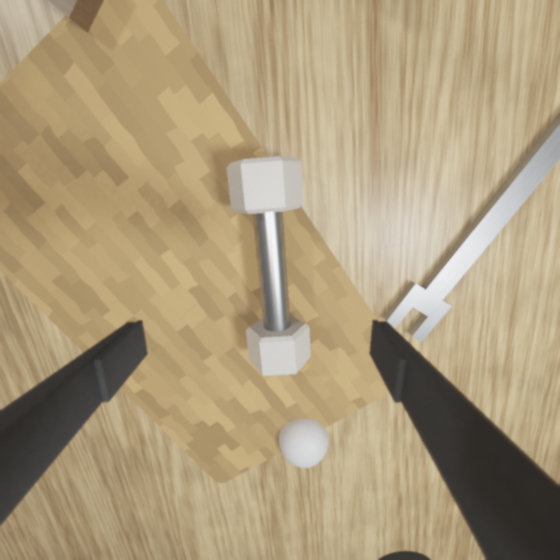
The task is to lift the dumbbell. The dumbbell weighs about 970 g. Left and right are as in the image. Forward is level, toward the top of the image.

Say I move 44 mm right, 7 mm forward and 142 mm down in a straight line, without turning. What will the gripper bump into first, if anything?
The dumbbell
